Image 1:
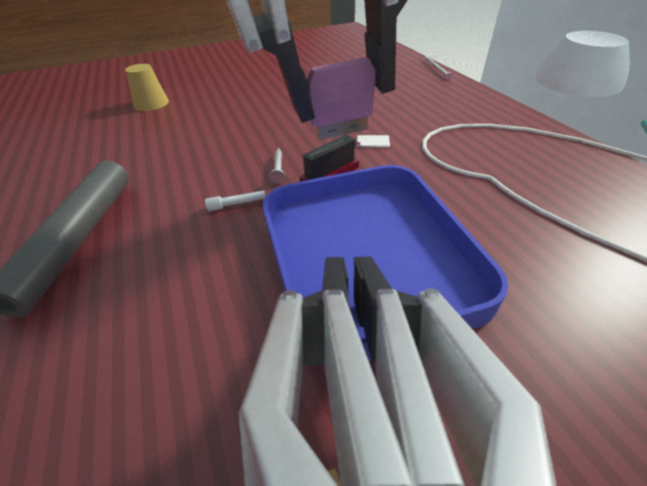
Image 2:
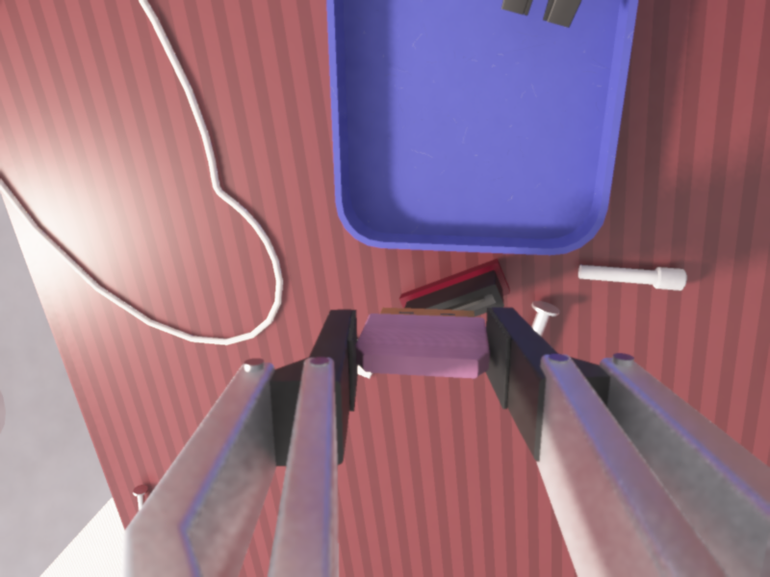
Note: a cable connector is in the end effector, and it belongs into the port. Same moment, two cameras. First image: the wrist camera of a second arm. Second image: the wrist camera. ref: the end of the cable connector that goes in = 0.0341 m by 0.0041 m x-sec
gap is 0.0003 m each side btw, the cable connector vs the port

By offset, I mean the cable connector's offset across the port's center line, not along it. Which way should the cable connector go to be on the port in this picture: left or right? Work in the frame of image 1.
left
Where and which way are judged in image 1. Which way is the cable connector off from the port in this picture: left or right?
right
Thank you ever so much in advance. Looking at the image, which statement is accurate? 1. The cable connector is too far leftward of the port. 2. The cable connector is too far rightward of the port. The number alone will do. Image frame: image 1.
2
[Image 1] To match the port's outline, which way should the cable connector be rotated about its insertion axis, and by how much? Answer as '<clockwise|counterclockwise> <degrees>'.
counterclockwise 24
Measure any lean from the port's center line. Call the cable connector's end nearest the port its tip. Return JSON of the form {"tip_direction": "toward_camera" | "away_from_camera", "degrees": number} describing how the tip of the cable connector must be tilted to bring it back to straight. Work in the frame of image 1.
{"tip_direction": "toward_camera", "degrees": 4}
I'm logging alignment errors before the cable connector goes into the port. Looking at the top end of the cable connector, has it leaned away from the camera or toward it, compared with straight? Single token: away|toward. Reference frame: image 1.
toward
